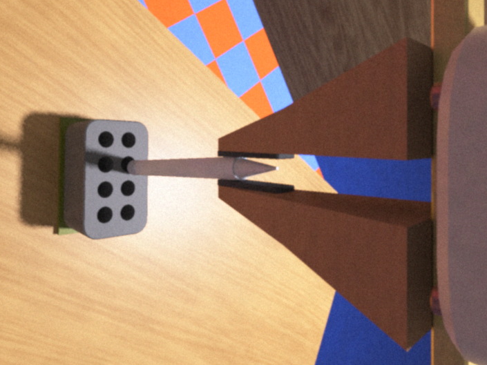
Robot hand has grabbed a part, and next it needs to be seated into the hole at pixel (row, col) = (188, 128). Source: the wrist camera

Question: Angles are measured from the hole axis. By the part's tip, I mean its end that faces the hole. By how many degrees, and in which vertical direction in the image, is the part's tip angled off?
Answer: 1.7° down

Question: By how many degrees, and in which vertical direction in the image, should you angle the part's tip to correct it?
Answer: 1.7° up

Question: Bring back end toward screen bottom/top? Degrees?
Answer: Toward screen bottom, 1.7°

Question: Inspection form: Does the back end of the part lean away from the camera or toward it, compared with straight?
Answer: The back end leans 4.2° toward the camera.

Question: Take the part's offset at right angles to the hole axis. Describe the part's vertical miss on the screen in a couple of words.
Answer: Too far up

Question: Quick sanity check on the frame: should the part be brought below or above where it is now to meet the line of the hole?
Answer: Below
